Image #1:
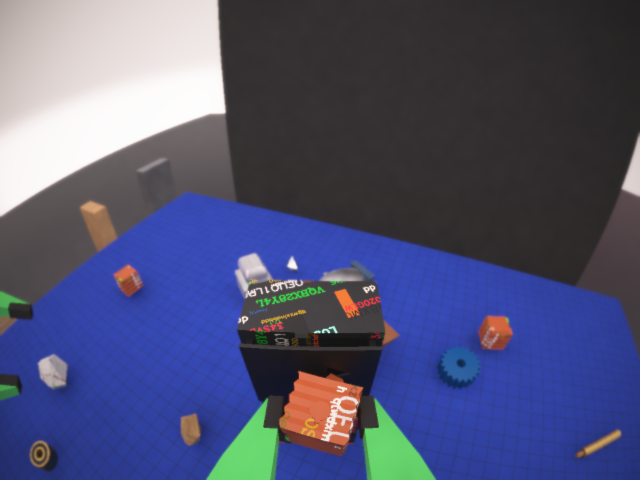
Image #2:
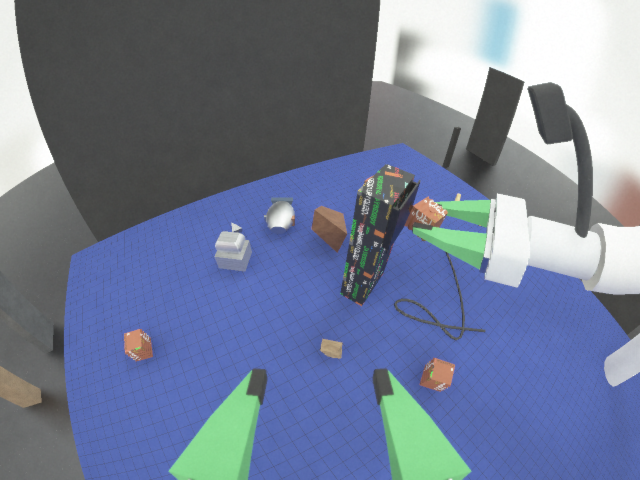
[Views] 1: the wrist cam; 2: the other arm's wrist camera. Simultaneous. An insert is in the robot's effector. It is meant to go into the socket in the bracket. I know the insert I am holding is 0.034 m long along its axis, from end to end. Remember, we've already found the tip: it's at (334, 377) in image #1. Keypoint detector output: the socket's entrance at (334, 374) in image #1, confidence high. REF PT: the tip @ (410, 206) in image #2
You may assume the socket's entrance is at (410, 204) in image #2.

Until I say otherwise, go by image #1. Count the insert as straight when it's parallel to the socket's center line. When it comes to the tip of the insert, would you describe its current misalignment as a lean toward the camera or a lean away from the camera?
Toward

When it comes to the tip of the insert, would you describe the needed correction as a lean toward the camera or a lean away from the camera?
Away
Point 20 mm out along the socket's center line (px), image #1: (335, 412)
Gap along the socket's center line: 1.0 mm
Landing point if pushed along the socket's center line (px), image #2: (409, 206)
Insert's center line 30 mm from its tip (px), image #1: (315, 434)

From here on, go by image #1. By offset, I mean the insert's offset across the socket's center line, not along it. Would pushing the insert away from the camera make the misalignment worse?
Yes

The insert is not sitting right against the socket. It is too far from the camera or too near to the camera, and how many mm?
Too far from the camera, by 1.6 mm.

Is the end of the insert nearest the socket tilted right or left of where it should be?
right

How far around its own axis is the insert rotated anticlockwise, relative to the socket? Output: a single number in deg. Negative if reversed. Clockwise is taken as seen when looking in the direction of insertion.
0

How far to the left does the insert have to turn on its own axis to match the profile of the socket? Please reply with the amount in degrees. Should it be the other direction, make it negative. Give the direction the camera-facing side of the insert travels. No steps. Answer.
0
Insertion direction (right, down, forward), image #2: [-0.82, -0.43, 0.38]
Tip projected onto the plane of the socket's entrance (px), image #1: (334, 375)
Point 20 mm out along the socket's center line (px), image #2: (428, 213)
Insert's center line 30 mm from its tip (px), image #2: (433, 224)

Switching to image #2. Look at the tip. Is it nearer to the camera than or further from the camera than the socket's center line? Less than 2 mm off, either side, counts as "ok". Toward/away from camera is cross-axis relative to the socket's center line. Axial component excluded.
ok

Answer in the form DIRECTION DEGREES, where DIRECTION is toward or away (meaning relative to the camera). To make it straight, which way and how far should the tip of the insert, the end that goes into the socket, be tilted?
toward 11

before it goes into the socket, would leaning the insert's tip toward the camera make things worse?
no

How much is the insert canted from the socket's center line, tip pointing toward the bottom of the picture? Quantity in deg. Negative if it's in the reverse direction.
-13

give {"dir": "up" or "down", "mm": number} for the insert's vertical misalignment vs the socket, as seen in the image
{"dir": "down", "mm": 1.4}

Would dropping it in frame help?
No
